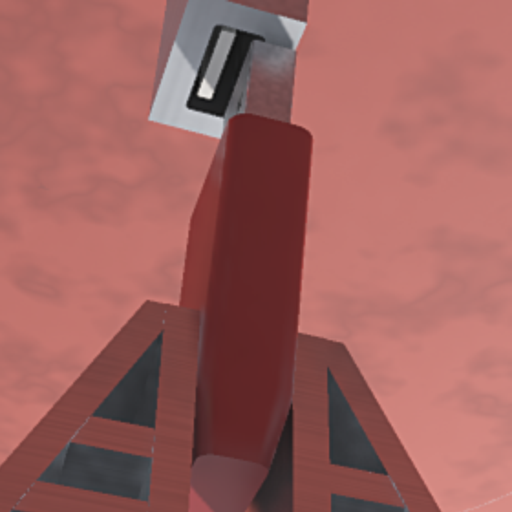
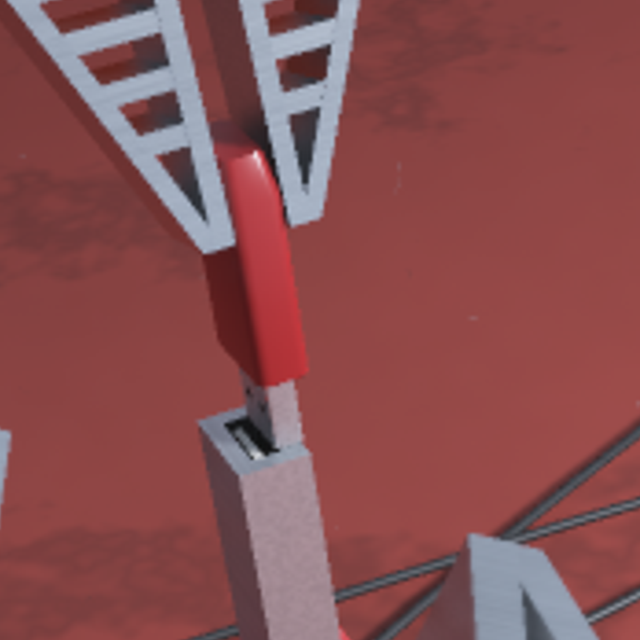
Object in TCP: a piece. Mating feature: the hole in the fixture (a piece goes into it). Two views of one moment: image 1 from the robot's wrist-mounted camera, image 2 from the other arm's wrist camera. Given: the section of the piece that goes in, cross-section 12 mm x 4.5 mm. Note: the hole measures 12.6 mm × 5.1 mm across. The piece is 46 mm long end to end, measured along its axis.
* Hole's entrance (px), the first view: (224, 73)
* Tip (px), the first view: (259, 84)
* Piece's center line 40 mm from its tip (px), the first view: (222, 431)
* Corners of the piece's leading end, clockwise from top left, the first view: (253, 37), (298, 49), (265, 128), (223, 117)
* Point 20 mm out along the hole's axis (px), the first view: (204, 234)
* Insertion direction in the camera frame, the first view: [0.07, -0.87, 0.50]
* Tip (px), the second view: (275, 428)
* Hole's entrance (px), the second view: (252, 437)
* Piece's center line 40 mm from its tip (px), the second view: (232, 182)
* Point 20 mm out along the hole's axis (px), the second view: (231, 318)
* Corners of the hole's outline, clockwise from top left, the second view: (222, 423), (253, 413), (283, 450), (251, 460)
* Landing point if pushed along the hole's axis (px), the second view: (275, 429)
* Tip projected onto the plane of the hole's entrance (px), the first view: (259, 83)

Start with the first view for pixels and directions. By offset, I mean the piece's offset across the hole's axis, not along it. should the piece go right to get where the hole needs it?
no

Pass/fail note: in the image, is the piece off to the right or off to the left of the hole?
Off to the right

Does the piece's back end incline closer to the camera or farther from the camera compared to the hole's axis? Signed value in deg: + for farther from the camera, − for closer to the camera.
0

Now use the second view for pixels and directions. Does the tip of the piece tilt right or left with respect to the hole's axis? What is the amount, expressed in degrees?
0°

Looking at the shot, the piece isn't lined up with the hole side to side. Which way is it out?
Right

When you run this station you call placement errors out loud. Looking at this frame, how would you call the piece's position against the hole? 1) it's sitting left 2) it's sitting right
2
